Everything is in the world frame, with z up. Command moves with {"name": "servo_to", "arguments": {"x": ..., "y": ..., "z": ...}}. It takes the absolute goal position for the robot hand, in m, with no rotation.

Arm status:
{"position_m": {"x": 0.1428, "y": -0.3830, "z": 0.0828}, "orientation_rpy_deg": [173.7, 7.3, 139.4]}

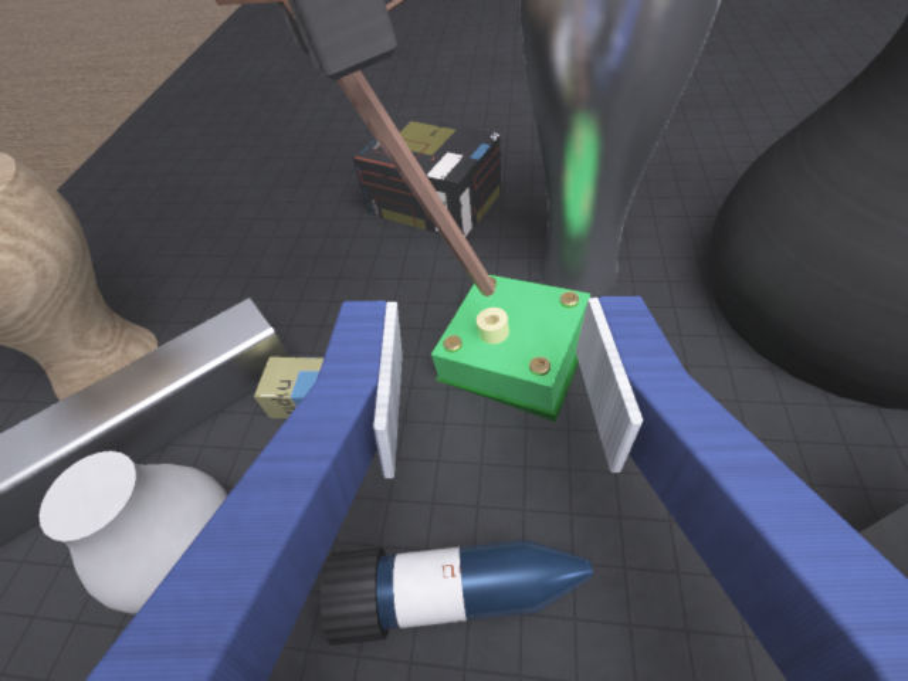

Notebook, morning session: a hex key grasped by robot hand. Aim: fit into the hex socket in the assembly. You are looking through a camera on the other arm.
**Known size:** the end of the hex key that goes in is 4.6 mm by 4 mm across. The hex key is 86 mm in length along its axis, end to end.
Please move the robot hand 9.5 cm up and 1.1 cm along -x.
{"name": "servo_to", "arguments": {"x": 0.1318, "y": -0.3830, "z": 0.1778}}
